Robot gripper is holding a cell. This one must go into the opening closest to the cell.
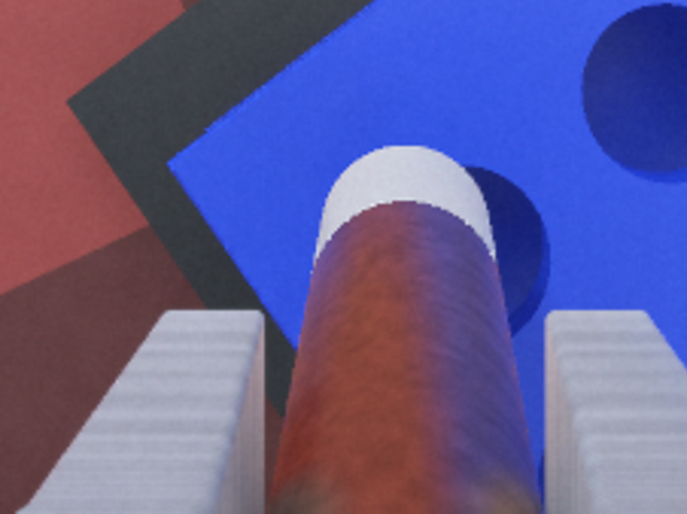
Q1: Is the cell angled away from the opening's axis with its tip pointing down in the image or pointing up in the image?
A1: Up
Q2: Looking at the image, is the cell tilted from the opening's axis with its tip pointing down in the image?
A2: No
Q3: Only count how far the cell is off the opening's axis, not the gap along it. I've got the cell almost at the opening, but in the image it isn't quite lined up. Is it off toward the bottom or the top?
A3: top
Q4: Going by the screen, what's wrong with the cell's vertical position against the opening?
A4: It's high
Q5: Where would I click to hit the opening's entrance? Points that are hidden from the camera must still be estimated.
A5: (461, 258)
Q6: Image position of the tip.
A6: (405, 227)
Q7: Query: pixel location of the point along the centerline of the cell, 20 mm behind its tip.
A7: (405, 343)
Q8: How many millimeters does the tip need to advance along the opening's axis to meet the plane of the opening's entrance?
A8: Unclear when looking along the axis: about 7 to 19 mm. A side view would settle it.
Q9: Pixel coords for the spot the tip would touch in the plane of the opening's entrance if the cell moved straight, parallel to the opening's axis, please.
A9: (404, 203)
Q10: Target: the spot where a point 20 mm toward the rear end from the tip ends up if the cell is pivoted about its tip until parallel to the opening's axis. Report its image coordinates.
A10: (407, 293)
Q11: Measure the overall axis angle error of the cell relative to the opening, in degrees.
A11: 9°
